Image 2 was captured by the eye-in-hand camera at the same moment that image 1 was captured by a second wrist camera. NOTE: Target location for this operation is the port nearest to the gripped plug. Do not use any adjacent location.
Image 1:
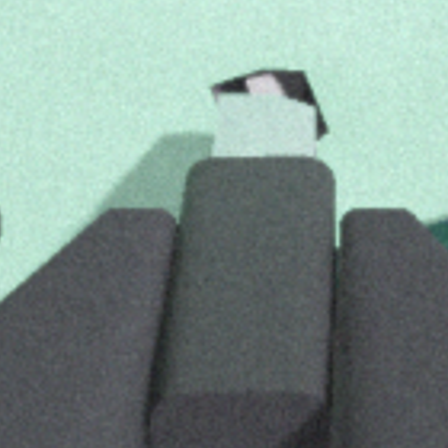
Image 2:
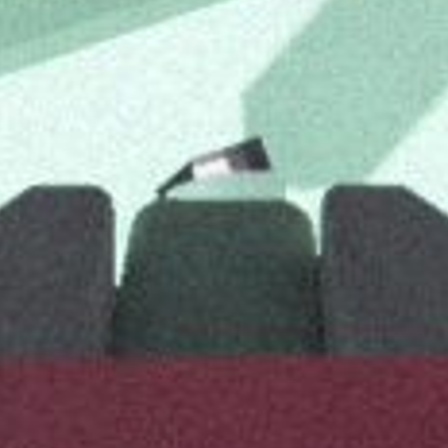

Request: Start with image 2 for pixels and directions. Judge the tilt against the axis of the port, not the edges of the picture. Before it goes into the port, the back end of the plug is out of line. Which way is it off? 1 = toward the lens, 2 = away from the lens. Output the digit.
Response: 1
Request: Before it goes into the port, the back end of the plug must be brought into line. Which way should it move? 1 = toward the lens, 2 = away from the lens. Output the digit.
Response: 2
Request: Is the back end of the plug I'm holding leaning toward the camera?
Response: Yes.
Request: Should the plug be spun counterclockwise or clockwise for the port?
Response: Counterclockwise
